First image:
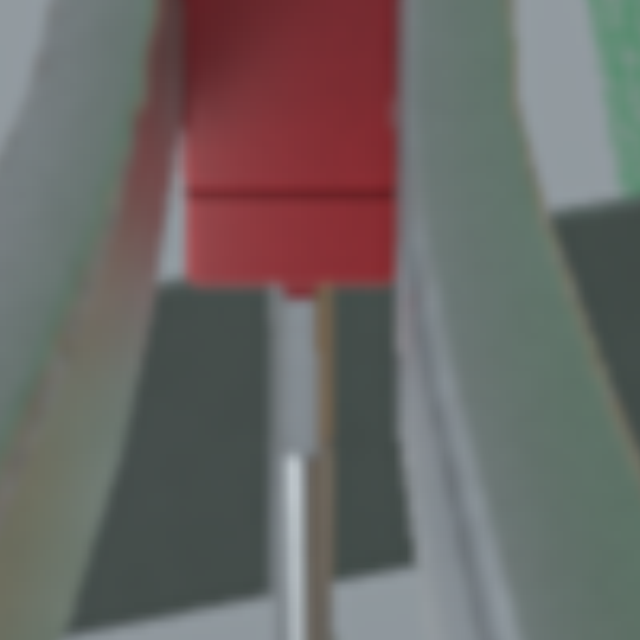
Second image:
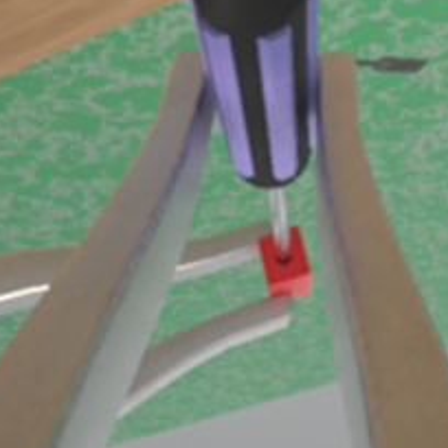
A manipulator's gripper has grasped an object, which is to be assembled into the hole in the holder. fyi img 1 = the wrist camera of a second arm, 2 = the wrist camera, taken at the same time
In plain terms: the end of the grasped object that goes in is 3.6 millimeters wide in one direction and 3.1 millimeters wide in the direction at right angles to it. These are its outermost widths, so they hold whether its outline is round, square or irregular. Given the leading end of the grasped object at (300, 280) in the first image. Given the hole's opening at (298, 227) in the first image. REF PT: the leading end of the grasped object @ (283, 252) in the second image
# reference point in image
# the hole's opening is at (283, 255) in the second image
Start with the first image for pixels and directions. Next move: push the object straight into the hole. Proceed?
Yes. It's lined up and straight, so guide it straight in.
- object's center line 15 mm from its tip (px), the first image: (303, 515)
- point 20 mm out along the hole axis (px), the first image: (301, 540)
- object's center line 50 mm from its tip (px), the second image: (277, 198)
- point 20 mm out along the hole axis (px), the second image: (282, 237)
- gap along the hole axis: 3.4 mm
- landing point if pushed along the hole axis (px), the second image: (284, 255)
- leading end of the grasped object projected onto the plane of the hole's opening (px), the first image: (300, 226)
